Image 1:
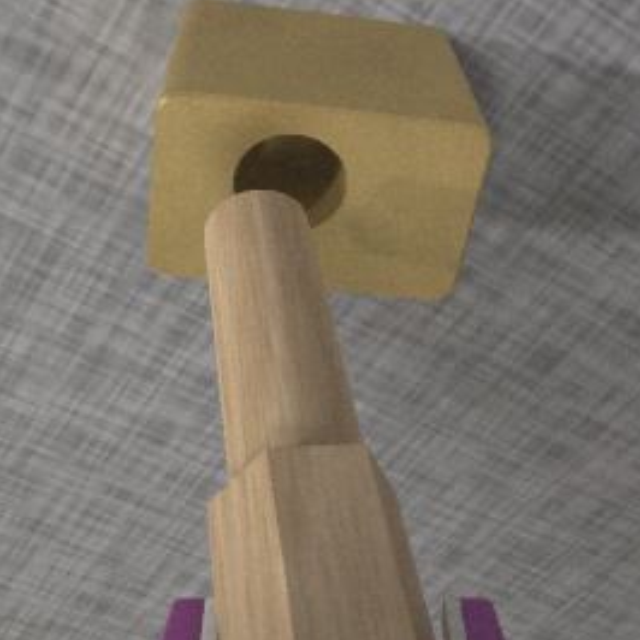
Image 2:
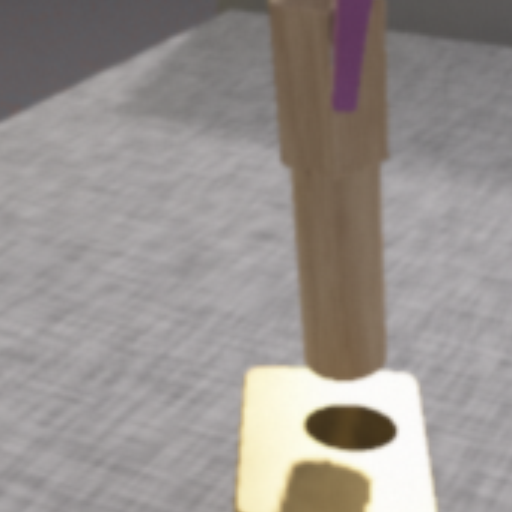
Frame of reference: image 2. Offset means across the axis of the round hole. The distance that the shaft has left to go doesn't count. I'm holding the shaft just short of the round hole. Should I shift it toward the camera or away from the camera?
I should shift it toward the camera.
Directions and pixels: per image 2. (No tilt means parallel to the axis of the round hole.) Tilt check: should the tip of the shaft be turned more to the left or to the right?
left
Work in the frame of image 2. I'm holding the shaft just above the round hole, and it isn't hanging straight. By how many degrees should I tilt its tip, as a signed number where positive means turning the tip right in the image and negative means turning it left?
-5°
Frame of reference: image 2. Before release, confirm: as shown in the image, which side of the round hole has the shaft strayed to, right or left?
Left
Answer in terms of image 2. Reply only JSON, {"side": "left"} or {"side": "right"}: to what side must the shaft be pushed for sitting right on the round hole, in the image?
{"side": "right"}
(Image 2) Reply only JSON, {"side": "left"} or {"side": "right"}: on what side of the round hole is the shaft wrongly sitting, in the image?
{"side": "left"}
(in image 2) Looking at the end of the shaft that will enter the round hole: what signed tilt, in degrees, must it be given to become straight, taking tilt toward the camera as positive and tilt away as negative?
9°
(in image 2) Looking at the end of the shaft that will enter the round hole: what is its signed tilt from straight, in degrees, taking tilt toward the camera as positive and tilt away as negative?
-9°
